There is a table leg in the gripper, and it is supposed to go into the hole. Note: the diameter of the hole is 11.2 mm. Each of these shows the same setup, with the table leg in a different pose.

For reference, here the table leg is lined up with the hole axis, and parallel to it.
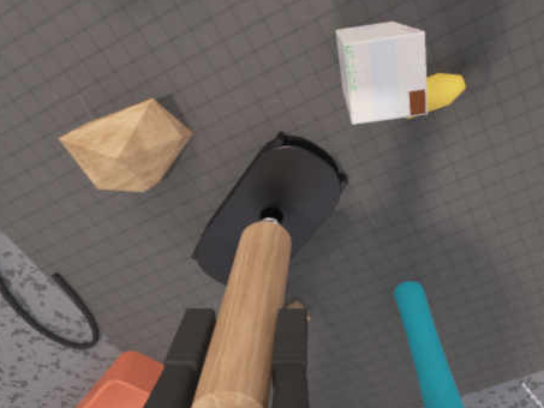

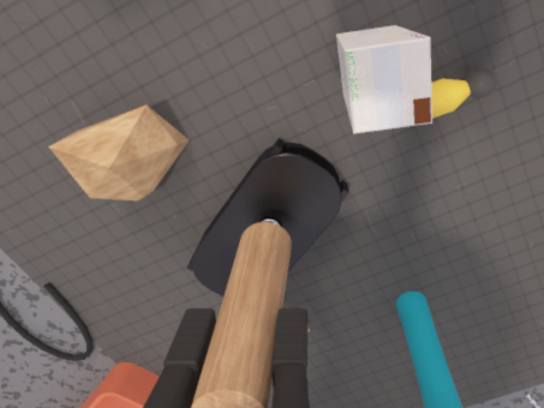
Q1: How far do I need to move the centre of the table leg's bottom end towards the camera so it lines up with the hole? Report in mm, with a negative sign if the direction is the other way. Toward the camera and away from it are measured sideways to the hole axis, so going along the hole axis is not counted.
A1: -0.5

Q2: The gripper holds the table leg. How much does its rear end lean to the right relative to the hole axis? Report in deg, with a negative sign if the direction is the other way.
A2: 0

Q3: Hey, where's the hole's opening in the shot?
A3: [270, 226]

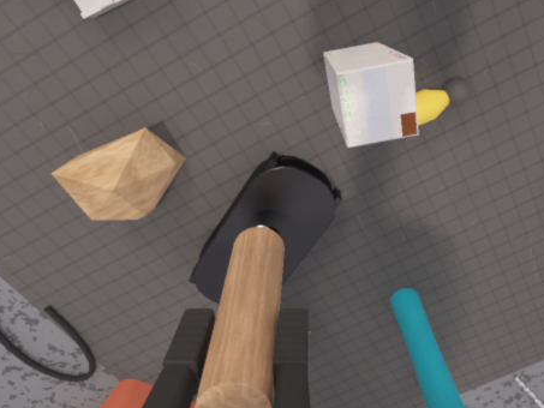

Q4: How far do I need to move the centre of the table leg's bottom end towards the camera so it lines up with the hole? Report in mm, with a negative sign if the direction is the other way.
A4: -5.6

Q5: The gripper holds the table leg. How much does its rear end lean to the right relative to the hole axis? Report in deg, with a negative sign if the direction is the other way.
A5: -1

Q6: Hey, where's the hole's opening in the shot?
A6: [268, 236]

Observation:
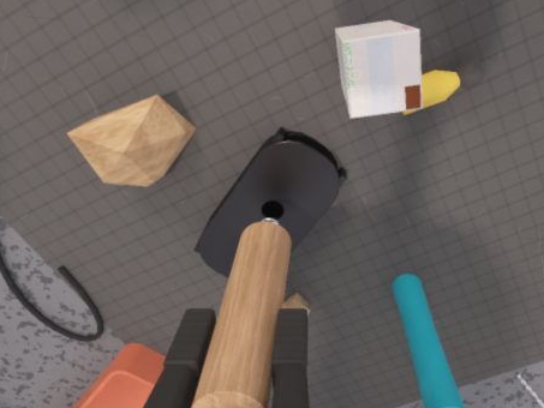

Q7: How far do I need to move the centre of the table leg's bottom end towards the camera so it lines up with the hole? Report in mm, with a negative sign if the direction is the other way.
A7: 0.3

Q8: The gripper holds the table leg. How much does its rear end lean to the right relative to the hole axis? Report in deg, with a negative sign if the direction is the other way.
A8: 0

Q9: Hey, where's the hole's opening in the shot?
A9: [272, 210]

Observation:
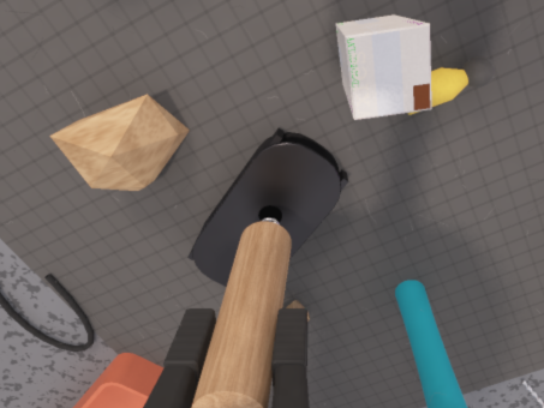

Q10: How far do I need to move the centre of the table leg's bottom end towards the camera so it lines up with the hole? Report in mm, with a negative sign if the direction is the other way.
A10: 2.6

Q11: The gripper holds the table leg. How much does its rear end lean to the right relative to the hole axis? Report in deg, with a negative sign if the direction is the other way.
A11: -1

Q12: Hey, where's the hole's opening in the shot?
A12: [270, 215]

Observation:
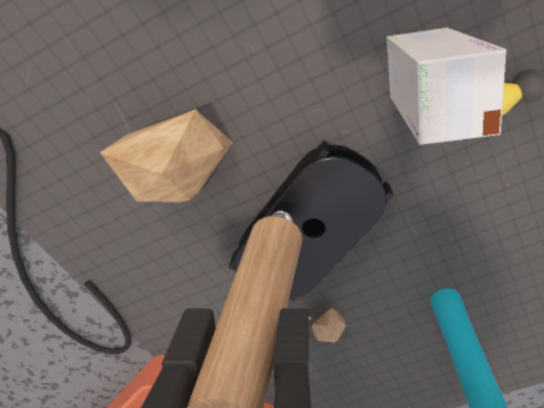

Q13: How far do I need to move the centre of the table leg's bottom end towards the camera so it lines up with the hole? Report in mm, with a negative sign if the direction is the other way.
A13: -4.9

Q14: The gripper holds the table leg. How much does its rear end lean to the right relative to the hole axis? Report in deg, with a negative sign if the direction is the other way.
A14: -5

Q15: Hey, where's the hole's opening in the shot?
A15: [313, 228]

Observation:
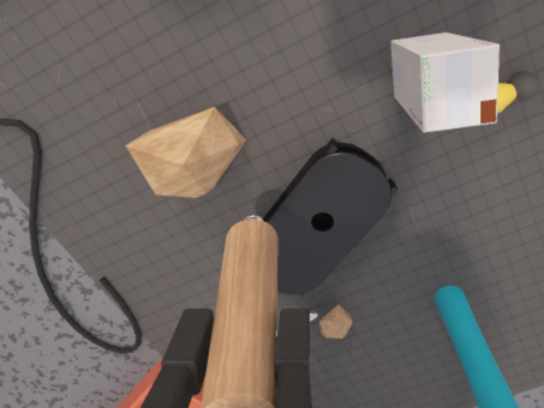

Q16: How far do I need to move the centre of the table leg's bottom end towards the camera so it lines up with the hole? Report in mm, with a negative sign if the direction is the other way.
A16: -1.5

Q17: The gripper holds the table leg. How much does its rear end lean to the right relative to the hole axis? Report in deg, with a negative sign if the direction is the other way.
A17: 7

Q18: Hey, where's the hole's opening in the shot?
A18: [322, 222]

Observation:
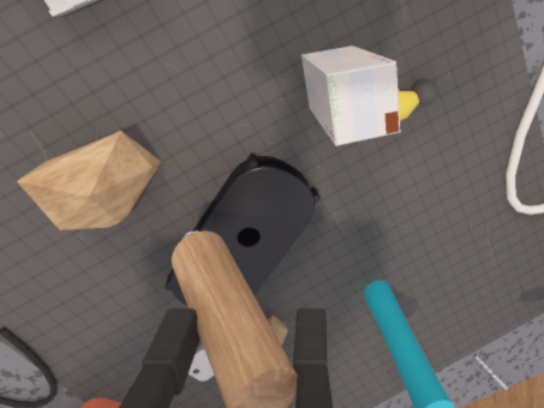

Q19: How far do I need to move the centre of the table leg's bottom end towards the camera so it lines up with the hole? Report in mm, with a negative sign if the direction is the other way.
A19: -5.1

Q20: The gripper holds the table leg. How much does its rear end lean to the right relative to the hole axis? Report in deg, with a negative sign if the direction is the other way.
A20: 18

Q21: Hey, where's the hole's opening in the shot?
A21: [248, 237]
